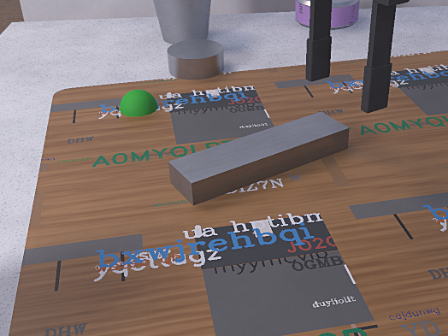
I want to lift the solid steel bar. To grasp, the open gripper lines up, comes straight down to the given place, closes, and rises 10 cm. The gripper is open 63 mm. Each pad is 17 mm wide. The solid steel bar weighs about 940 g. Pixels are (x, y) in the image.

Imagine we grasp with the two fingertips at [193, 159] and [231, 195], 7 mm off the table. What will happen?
It swings in the fingers, since they grip too far from its center of mass.
